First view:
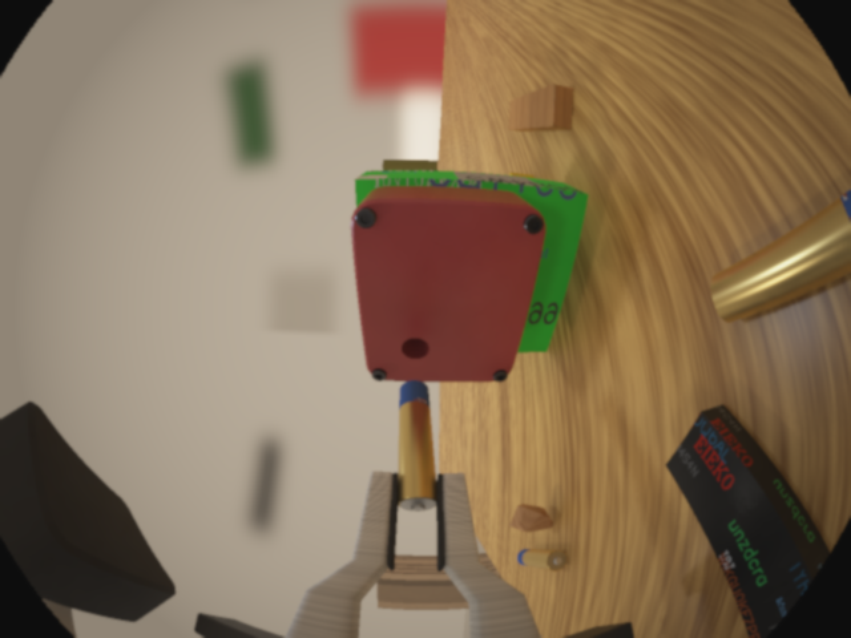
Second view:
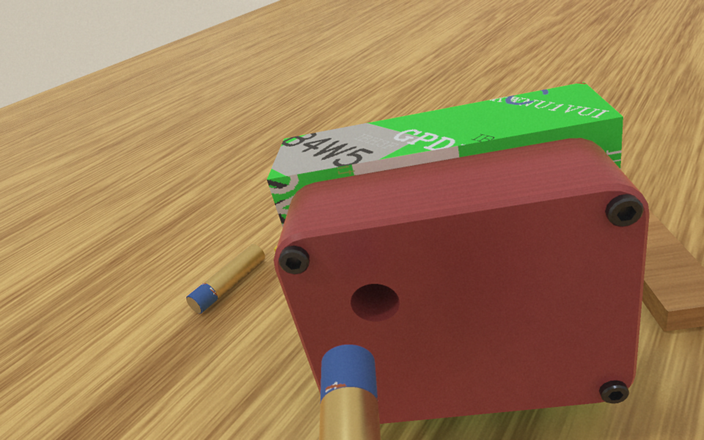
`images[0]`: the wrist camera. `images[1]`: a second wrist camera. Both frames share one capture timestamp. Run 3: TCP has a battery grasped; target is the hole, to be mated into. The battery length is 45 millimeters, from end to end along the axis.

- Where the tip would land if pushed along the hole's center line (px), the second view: x=352, y=306
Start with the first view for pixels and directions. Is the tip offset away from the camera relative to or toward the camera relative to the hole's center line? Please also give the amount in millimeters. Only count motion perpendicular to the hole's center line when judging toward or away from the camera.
Away, 5.1 mm
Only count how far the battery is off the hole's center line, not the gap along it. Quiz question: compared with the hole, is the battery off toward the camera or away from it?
Away from it
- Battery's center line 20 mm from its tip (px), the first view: x=415, y=434
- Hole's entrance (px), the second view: x=375, y=303
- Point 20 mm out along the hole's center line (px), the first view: x=413, y=387
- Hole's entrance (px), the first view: x=415, y=348
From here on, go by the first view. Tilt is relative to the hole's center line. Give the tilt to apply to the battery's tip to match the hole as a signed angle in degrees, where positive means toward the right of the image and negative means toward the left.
+3°
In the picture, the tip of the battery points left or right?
left
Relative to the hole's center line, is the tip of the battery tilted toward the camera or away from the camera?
Away
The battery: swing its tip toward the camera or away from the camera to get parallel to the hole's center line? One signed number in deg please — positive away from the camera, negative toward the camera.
-4
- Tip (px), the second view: x=348, y=361
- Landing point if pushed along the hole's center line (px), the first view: x=415, y=358
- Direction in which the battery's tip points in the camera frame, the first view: [-0.04, -0.49, 0.87]
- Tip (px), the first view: x=414, y=389
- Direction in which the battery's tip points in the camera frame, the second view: [-0.02, -0.55, 0.84]
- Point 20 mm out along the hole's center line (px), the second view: x=373, y=372
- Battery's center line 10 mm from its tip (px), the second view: x=349, y=404
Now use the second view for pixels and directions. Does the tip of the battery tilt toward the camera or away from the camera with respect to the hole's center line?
Toward
